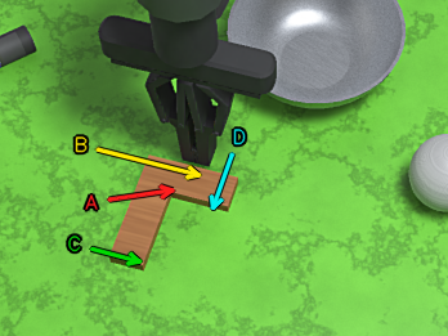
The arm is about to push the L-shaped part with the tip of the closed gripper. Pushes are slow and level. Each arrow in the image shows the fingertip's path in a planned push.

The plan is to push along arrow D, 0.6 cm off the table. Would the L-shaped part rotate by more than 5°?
Yes

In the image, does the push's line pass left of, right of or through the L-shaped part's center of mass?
Right of it

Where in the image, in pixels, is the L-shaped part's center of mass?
(166, 203)

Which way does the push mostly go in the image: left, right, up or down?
down
